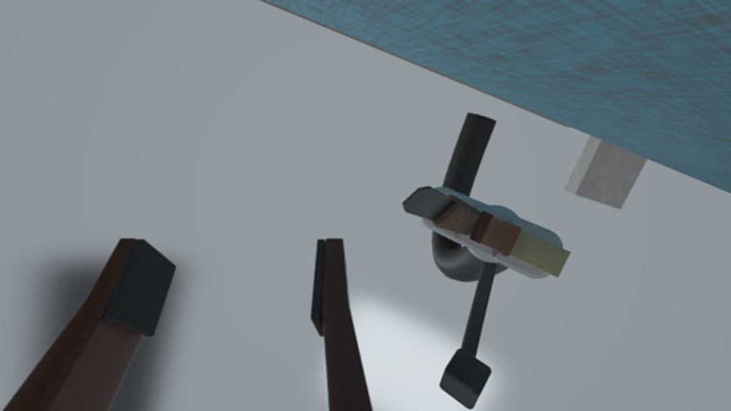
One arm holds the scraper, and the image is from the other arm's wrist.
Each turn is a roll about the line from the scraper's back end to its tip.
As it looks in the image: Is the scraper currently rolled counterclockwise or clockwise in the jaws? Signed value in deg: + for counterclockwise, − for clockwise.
-25

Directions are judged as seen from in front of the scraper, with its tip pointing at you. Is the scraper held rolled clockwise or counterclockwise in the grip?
Clockwise

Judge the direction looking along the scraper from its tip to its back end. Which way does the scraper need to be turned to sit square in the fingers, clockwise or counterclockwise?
Counterclockwise

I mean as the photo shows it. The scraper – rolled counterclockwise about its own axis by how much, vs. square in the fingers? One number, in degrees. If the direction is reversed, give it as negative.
-25
